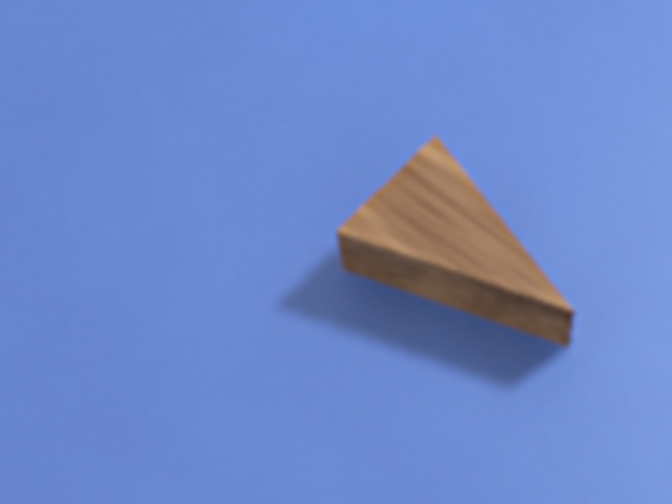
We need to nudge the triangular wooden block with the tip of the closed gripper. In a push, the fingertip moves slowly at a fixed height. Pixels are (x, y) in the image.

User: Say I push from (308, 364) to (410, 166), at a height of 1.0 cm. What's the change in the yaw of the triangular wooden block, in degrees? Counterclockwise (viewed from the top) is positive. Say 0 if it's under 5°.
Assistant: -66
